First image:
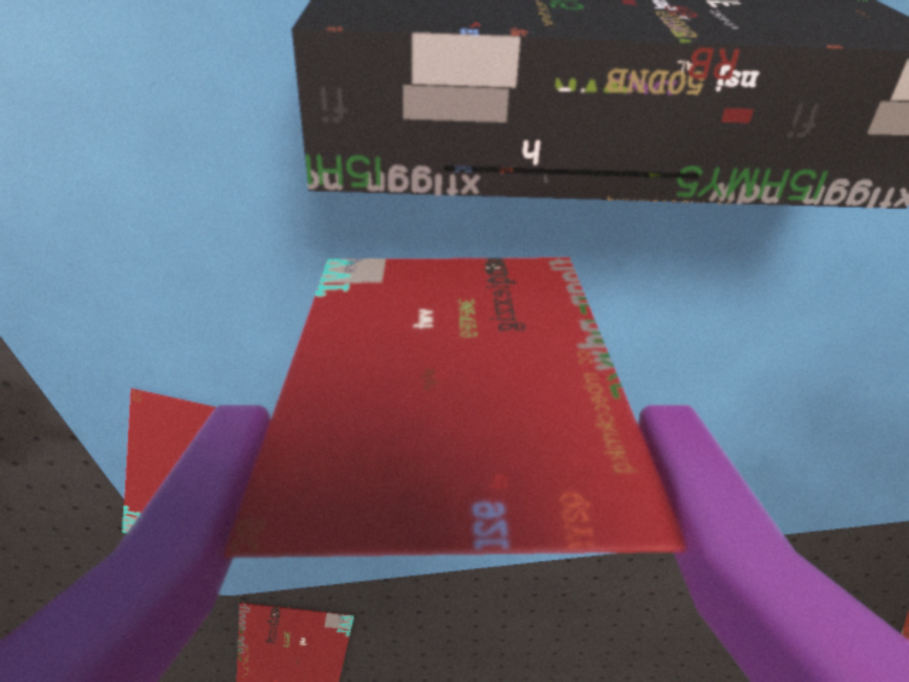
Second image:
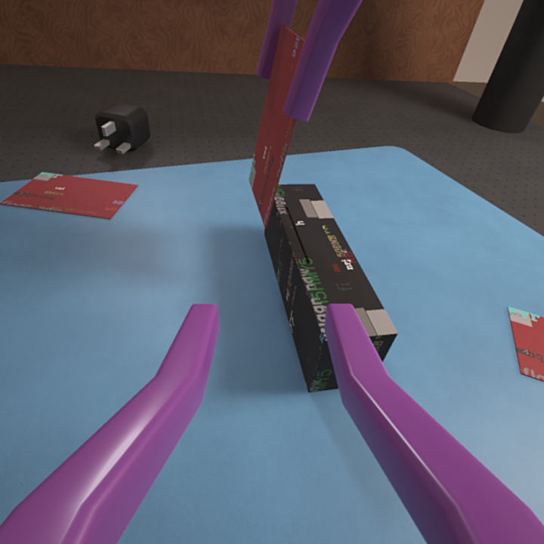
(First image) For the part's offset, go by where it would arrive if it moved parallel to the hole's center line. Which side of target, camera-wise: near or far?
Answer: Far.
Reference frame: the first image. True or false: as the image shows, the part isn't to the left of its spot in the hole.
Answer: False
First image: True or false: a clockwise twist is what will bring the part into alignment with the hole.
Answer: True
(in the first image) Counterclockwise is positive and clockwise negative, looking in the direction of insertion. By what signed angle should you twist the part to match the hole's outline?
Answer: -2.0°
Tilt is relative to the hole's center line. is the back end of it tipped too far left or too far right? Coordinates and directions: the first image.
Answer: right
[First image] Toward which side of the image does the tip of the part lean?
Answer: Left
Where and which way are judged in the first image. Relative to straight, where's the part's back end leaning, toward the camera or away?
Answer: It's leaning toward the camera.
